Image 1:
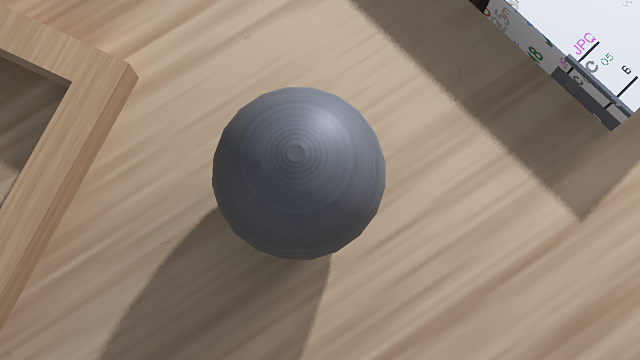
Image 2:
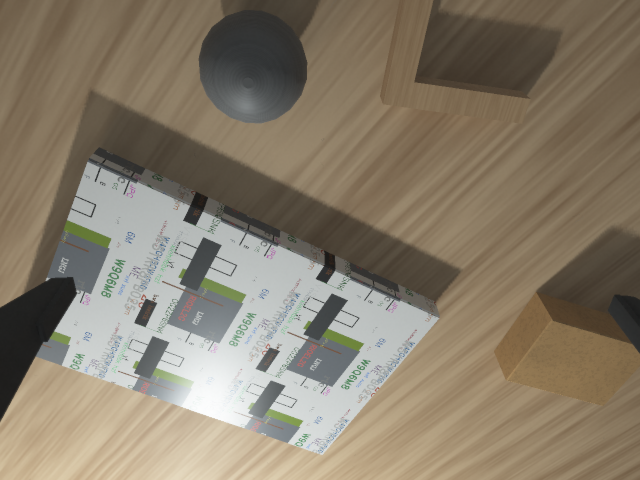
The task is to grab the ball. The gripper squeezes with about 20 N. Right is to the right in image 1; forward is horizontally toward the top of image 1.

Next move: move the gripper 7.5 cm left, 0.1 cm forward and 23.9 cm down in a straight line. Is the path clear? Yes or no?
No
